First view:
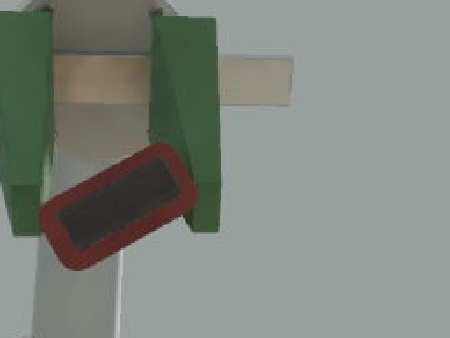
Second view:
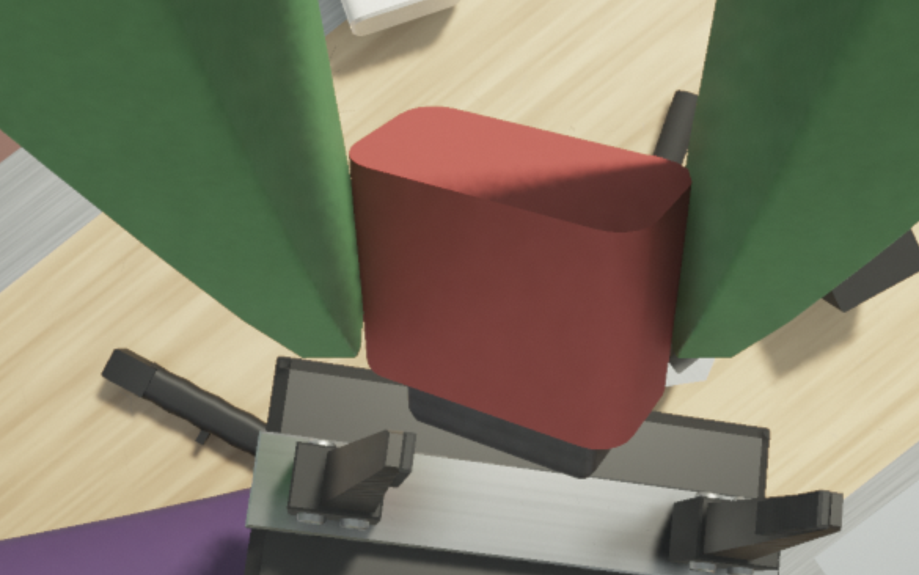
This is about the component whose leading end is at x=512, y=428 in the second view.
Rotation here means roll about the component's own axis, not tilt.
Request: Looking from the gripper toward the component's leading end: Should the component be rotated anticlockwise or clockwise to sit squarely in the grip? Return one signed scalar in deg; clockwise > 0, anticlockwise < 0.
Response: -28.2
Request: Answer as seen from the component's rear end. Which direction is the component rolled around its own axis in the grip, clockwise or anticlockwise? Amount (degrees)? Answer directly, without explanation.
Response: 28.2° clockwise
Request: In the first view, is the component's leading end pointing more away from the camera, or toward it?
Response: toward
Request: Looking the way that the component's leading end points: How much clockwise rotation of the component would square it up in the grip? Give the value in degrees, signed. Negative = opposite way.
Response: -28.2
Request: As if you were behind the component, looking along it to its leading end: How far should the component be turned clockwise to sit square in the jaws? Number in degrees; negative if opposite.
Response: -28.2
